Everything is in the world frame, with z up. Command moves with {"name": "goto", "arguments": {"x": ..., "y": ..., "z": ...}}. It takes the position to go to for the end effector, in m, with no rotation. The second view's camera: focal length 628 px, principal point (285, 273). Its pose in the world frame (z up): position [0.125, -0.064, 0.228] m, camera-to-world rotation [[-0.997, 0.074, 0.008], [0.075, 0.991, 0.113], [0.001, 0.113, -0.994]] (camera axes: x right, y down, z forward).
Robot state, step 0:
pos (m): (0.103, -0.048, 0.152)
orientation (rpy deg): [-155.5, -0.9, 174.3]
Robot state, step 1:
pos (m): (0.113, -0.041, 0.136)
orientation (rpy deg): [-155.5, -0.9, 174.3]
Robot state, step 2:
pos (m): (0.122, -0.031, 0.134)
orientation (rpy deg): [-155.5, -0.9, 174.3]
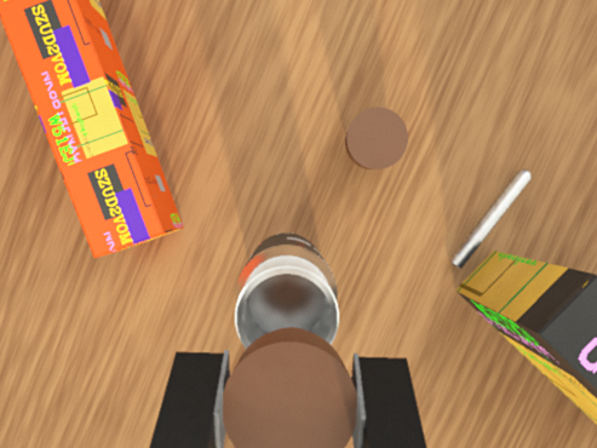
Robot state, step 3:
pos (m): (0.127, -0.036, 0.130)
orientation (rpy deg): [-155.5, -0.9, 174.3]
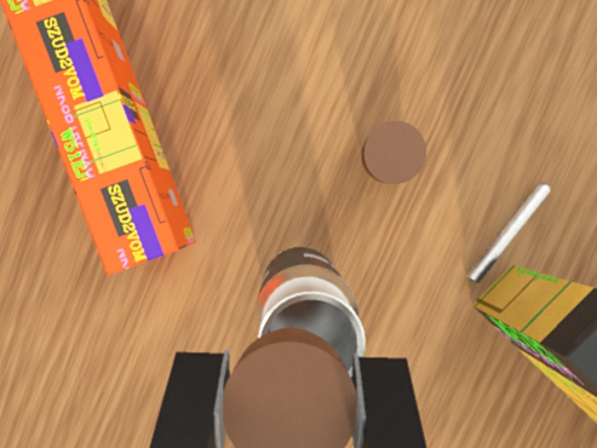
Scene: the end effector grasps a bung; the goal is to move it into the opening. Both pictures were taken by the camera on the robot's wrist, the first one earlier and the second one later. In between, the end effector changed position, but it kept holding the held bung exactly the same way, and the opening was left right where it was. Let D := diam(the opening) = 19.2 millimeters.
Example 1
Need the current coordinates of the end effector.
(0.127, -0.036, 0.130)

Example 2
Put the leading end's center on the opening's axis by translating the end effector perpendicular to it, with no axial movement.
{"name": "goto", "arguments": {"x": 0.123, "y": -0.036, "z": 0.130}}
